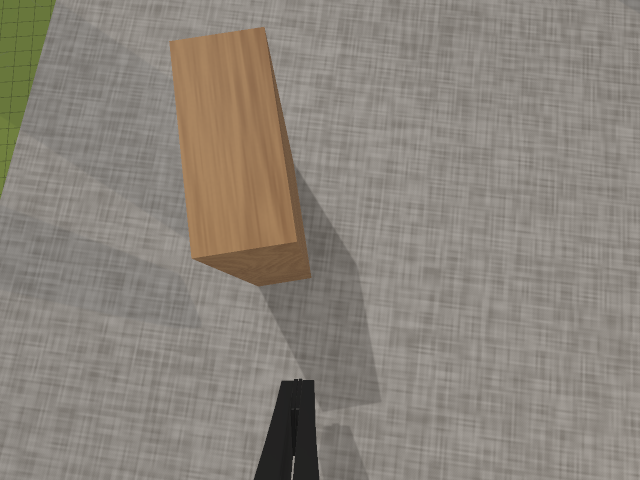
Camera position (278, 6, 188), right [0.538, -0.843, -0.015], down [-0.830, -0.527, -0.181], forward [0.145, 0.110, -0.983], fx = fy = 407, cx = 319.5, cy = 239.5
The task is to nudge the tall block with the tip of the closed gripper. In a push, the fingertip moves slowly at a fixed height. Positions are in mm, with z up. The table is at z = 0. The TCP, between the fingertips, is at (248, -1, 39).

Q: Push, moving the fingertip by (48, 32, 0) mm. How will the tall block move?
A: It slides, and turns counterclockwise by about 10° (seen from above).
